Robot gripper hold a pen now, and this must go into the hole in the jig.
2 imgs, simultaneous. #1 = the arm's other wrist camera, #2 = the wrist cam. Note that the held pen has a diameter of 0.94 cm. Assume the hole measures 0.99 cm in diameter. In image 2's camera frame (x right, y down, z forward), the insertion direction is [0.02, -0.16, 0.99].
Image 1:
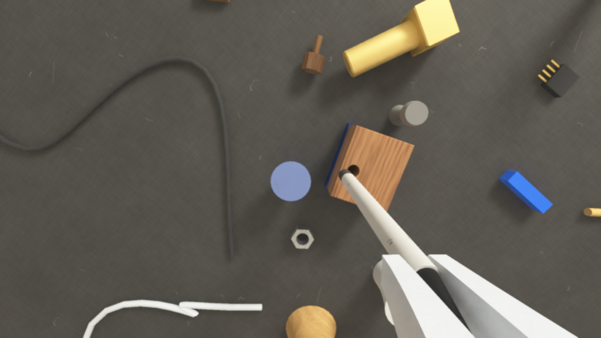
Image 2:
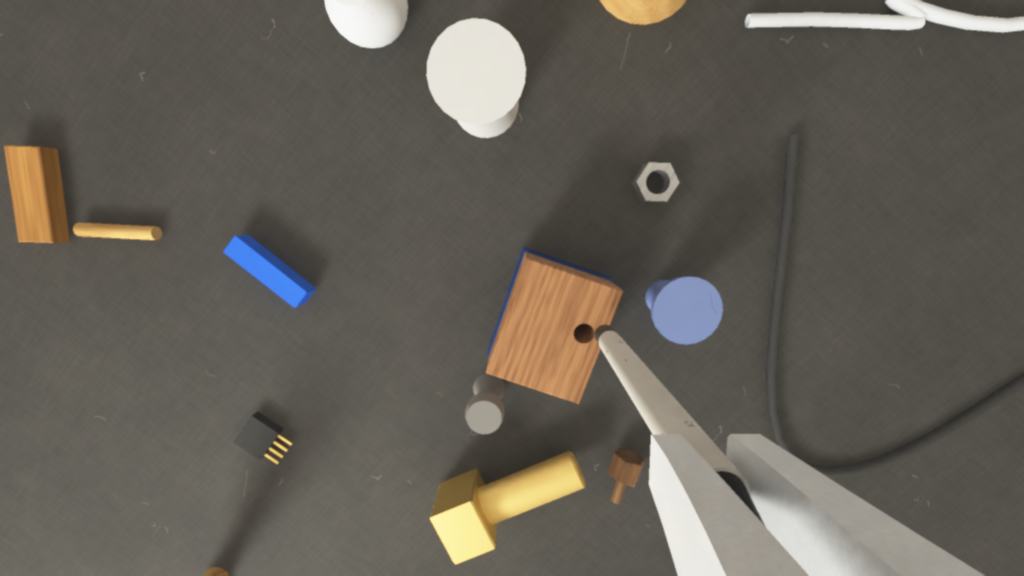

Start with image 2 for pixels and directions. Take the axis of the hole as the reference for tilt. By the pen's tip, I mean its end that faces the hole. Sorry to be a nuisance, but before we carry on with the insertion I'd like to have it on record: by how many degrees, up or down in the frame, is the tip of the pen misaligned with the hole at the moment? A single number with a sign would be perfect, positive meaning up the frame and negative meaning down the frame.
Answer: -3°
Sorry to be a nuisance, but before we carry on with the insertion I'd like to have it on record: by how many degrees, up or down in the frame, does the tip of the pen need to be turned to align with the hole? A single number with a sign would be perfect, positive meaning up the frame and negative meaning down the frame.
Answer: +3°
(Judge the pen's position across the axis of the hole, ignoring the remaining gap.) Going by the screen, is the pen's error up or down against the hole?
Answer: The error is up on the screen.
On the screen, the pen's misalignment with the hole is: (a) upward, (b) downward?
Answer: (a) upward
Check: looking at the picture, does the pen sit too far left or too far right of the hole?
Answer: Too far right
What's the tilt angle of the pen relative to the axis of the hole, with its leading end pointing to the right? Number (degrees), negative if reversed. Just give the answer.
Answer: +2
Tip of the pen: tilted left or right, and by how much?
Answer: Right by 2°
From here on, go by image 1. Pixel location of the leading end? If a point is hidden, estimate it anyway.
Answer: [344, 174]
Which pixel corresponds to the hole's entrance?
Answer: [353, 170]
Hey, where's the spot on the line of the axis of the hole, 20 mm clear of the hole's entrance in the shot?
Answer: [358, 175]
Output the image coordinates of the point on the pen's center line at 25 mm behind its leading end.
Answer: [351, 183]
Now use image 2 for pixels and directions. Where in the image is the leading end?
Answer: [604, 334]
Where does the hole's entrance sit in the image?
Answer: [583, 333]
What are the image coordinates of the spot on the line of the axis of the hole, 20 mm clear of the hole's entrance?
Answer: [590, 346]
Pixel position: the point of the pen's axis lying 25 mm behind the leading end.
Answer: [614, 347]
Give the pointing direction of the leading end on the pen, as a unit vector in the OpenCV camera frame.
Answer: [0.05, -0.11, 0.99]
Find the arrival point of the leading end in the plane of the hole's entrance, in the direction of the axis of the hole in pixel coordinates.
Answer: [601, 330]
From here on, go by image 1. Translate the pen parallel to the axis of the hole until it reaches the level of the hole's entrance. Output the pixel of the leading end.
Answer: [342, 173]
